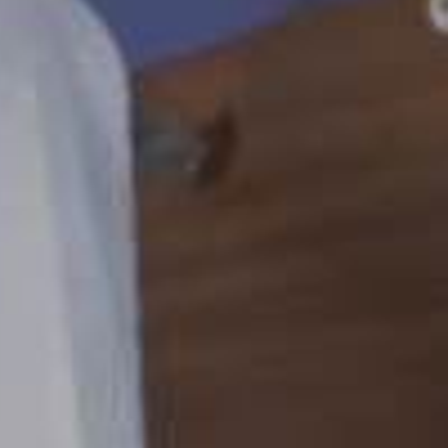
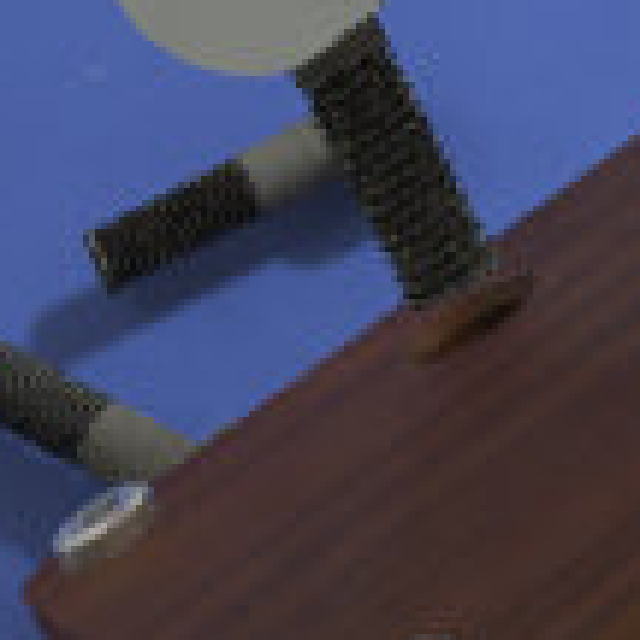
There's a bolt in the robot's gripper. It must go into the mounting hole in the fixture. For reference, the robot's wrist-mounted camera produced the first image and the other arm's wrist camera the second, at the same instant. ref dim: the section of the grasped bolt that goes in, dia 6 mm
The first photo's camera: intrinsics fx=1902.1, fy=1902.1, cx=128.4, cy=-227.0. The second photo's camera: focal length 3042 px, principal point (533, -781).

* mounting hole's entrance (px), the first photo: (208, 147)
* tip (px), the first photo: (184, 156)
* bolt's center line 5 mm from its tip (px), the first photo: (146, 137)
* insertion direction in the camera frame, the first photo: [0.78, 0.42, 0.46]
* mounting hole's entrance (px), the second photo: (468, 320)
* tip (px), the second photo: (455, 285)
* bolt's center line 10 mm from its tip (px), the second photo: (374, 124)
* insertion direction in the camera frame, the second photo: [0.49, 0.87, -0.04]
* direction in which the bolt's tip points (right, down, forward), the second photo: [0.46, 0.88, -0.09]
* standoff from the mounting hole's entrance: 2.6 mm
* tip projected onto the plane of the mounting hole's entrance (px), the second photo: (477, 325)
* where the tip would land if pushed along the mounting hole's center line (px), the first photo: (204, 165)

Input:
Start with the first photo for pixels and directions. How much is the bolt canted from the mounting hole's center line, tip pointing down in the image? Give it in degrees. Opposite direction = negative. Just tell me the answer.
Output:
+3

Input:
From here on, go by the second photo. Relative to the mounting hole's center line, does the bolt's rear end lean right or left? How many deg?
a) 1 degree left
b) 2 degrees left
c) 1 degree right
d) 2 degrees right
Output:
d

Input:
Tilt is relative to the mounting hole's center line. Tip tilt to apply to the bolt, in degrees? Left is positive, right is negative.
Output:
-2°
